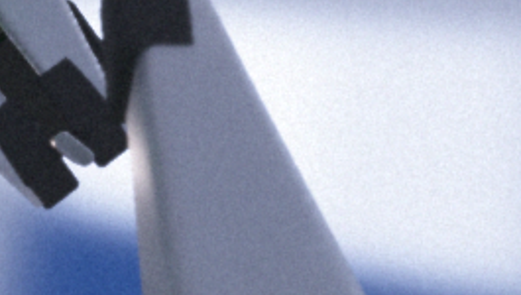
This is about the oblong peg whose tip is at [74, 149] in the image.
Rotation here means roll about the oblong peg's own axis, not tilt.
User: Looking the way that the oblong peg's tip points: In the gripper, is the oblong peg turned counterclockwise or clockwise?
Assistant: Clockwise

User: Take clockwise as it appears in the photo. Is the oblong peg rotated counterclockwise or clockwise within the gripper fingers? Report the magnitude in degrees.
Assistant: 15 degrees counterclockwise

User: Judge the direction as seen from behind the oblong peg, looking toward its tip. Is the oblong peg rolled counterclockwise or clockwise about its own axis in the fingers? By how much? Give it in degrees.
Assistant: 15 degrees clockwise
